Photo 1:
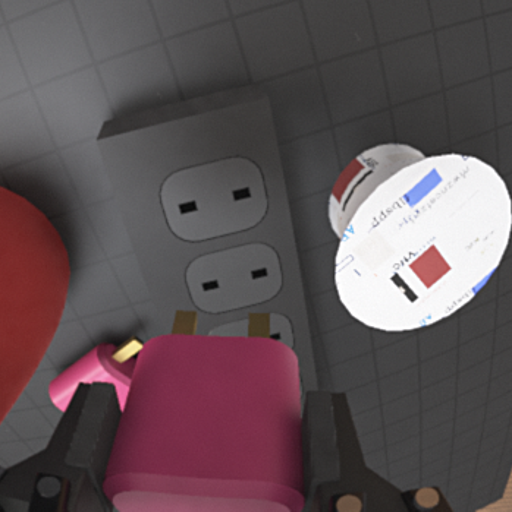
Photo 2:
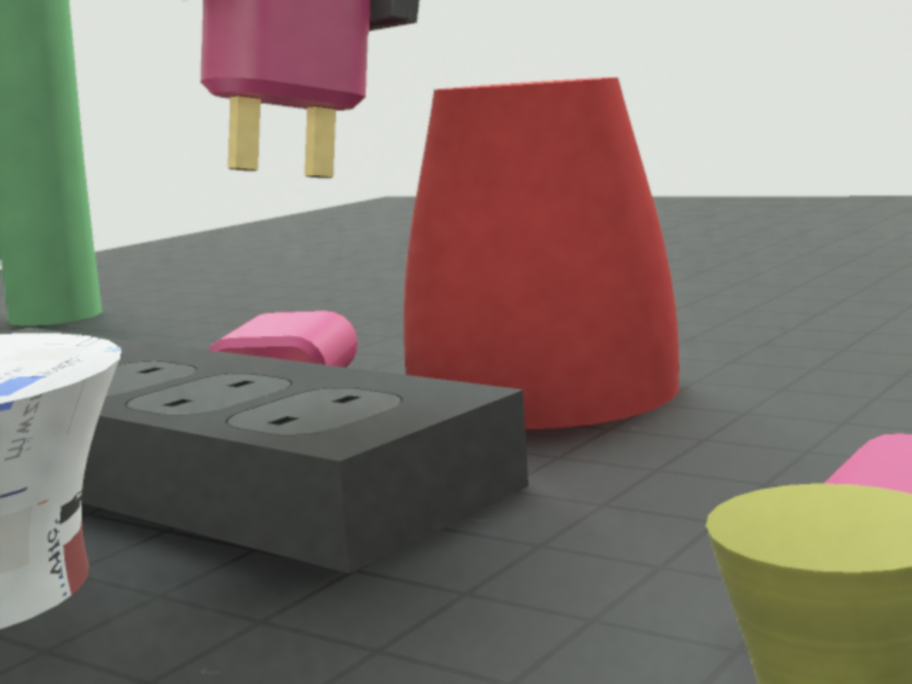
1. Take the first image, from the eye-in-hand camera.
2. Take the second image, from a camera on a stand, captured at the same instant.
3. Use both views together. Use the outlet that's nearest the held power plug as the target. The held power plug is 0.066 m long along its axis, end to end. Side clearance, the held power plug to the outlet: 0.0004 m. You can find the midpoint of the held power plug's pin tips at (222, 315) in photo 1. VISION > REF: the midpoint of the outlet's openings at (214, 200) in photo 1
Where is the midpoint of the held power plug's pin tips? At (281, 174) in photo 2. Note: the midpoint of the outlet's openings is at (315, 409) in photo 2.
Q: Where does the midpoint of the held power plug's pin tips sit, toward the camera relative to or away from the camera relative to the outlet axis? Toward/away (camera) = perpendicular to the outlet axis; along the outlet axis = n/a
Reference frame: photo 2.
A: away

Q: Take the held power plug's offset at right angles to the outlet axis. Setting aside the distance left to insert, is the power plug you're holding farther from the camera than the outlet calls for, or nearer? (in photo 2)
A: Farther

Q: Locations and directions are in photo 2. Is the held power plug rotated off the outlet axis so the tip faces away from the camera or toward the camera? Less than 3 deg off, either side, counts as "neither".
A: toward

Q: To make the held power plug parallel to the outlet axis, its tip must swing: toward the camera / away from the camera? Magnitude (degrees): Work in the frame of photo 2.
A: 8 deg away

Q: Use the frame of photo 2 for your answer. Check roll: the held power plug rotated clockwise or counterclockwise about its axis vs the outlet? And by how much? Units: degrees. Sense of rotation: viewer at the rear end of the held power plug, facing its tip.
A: 11 deg clockwise

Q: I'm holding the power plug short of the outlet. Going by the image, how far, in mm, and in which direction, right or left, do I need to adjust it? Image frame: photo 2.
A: 2.9 mm, right

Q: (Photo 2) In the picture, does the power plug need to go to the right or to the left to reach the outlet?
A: It needs to go to the right.

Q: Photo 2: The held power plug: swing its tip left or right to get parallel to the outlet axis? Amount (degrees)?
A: 7 deg right
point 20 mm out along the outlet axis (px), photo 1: (220, 224)
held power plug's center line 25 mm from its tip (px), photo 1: (216, 376)
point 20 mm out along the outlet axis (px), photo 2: (308, 330)
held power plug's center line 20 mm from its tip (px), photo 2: (284, 93)
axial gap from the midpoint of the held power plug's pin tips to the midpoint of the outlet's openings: 57.7 mm
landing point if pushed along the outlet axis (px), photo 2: (302, 399)
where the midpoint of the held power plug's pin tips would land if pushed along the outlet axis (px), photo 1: (206, 226)

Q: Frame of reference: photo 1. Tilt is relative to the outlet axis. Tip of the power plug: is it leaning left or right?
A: Right.
